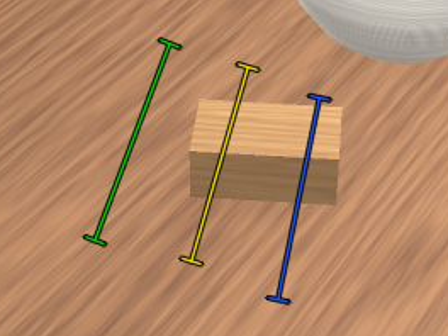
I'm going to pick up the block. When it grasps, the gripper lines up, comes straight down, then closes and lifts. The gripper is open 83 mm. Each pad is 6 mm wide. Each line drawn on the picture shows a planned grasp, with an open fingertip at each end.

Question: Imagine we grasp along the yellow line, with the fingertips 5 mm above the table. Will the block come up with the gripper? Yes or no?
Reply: Yes
